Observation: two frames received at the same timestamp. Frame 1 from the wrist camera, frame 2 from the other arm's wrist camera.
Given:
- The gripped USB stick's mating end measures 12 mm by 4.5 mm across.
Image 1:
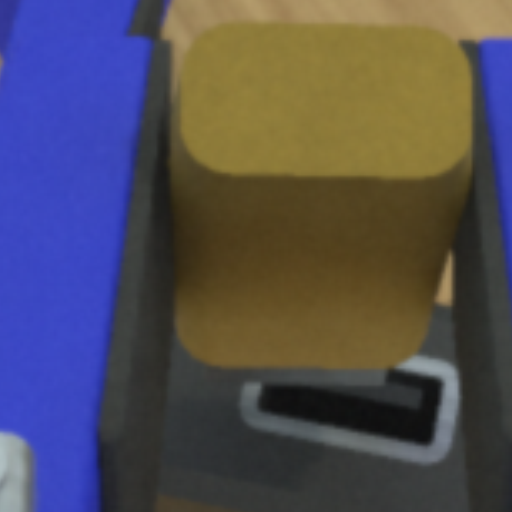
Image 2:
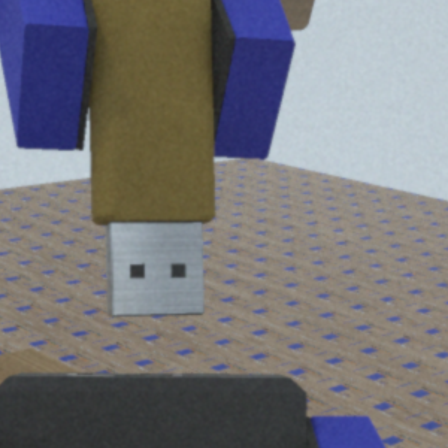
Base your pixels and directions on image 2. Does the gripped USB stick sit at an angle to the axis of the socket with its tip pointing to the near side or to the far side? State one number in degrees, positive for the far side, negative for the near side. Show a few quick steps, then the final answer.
Tip at (155, 316)
30 mm back along its center line: (150, 82)
If it were straight, that would be at (156, 82)
The difference has a component of 0.4 px to the near side
At about 1.75 px/mm, that's 0.4 / 1.75 = 0.2 mm
Its back end leans asin(0.2 / 30) = 0° that way
So: 0

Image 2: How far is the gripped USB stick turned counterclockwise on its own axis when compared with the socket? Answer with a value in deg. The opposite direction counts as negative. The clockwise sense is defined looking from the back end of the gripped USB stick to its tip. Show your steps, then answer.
Across its tip, its midline runs from (109, 317) to (200, 315)
Matched to the socket, that would run from (109, 317) to (202, 314)
So it's rolled about 11° counterclockwise
So: +11

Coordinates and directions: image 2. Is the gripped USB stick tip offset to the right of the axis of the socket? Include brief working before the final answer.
Tip at (155, 316), socket at (124, 374)
Gap along the axis ≈ 7.6 mm
Pushed straight in, it lands at (155, 375)
Its miss has a component of 30.9 px right
Scale that way ≈ 7.75 px/mm
Offset = 30.9 / 7.75 = 4.0 mm
So: yes

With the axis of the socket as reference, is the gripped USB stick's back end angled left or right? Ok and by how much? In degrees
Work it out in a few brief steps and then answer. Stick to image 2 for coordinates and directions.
Tip at (155, 316)
30 mm back along its center line: (150, 82)
If it were straight, that would be at (156, 82)
The difference has a component of 6.9 px left
At about 7.77 px/mm, that's 6.9 / 7.77 = 0.9 mm
Its back end leans asin(0.9 / 30) = 2° that way, so its tip points right
So: left, 2°

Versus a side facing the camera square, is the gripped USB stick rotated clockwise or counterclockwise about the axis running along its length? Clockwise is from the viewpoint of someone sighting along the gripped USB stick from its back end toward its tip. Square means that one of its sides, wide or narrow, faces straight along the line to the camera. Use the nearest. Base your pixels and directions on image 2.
counterclockwise
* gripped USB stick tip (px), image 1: (295, 351)
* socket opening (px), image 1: (350, 395)
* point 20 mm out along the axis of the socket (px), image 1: (357, 316)
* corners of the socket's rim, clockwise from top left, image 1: (270, 342), (445, 378), (432, 448), (255, 411)
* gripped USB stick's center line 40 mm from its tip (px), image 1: (320, 152)
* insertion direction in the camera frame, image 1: [-0.03, 0.45, 0.89]
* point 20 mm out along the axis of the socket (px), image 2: (125, 220)
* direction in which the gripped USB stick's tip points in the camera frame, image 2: [0.02, 1.00, 0.01]
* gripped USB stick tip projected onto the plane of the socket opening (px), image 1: (295, 380)
